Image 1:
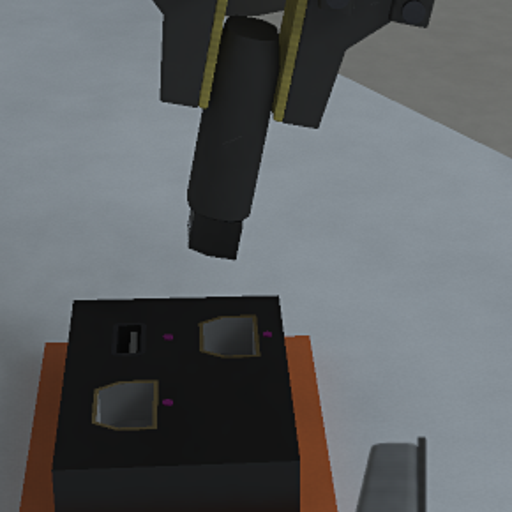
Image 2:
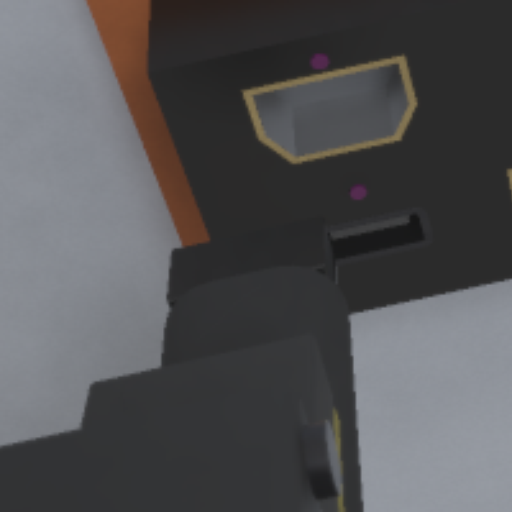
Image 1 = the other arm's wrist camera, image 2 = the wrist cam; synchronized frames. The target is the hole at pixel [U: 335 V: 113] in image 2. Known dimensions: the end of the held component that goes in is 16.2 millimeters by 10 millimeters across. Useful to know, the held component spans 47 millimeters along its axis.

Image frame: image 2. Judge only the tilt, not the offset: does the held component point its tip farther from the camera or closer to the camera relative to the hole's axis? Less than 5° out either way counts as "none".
Farther
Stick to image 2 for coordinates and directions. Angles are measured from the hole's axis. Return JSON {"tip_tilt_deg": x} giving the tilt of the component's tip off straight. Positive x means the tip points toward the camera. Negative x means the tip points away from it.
{"tip_tilt_deg": -11}
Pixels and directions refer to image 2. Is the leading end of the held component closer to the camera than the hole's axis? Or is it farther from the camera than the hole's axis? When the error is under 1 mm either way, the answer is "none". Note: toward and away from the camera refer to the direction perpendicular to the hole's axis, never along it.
Farther
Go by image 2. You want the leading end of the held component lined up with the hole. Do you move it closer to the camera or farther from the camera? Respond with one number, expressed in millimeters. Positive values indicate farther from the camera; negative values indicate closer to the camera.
-5
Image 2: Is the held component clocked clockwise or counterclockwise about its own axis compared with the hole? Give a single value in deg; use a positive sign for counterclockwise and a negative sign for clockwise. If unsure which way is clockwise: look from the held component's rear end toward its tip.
0
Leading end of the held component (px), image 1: [211, 240]
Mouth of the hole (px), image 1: [228, 336]
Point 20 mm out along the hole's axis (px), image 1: [227, 250]
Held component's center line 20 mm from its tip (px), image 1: [228, 154]
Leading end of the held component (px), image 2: [258, 269]
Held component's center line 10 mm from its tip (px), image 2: [257, 332]
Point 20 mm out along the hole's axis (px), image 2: [349, 245]
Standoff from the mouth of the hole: 18 mm
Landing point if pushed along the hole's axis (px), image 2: [253, 152]
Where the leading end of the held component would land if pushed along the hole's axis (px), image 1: [212, 314]
